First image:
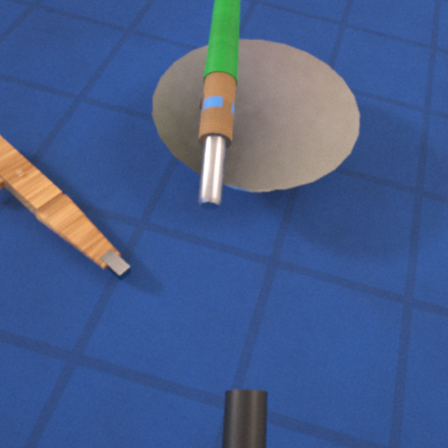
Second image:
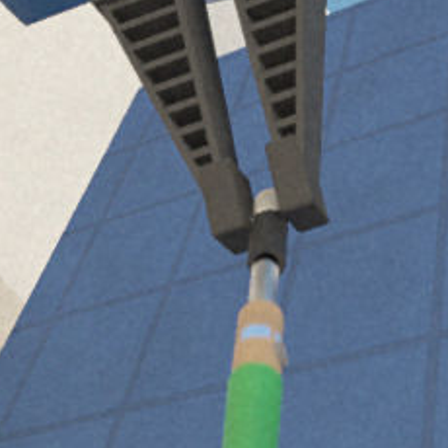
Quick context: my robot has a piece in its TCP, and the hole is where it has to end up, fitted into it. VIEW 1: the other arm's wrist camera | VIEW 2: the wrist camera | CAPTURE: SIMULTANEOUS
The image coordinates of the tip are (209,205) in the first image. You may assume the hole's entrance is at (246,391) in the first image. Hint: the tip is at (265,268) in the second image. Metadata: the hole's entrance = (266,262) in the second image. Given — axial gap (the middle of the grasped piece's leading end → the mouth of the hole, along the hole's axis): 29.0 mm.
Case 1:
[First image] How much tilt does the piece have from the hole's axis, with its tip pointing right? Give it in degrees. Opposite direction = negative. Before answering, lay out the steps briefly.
Tip at (209,205)
50 mm back along its center line: (227,6)
If it were straight, that would be at (228,5)
The difference has a component of 0.9 px left
At about 4.44 px/mm, that's 0.9 / 4.44 = 0.2 mm
Its tail end leans asin(0.2 / 50) = 0° that way
Final answer: 0

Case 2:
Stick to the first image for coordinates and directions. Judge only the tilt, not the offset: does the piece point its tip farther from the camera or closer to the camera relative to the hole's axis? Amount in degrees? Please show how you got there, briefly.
Tip at (209,205)
50 mm back along its center line: (227,6)
If it were straight, that would be at (228,5)
The difference has a component of 0.3 px farther from the camera
At about 3.33 px/mm, that's 0.3 / 3.33 = 0.1 mm
Its tail end leans asin(0.1 / 50) = 0° that way
Final answer: 0°

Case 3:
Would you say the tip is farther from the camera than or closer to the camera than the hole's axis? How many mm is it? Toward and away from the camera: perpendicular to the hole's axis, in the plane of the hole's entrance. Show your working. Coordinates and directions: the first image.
The first image: tip at (209,205), hole at (246,391)
The second image: tip at (265,268), hole at (266,262)
Let g be the gap along the axis, d the offset away from the first image's camera, and s the offset to the right in the first image
s ≈ -8.7 mm
In the first image it looks 30.3 mm out along the axis: 0.99 g - 0.11 d = 30.3
In the second image it looks 0.9 mm out along the axis: 0.51 g + 0.72 d + 0.46 s = 0.9
Solving: g = 29.1 mm, d = -13.8 mm
Final answer: closer, 13.8 mm

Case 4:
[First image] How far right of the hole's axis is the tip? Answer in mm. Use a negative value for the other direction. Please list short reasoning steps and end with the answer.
Tip at (209,205), hole at (246,391)
Gap along the axis ≈ 29.0 mm
Pushed straight in, it lands at (193,379)
Its miss has a component of 53.8 px left
Scale that way ≈ 6.17 px/mm
Offset = 53.8 / 6.17 = 8.7 mm
Final answer: -8.7
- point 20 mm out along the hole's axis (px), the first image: (251,280)
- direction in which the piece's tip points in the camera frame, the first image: [-0.01, 0.86, -0.50]
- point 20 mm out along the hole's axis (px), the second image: (260,324)
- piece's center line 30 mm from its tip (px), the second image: (254,394)
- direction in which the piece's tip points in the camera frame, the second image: [0.00, -0.35, 0.94]
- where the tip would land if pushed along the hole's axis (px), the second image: (273,184)
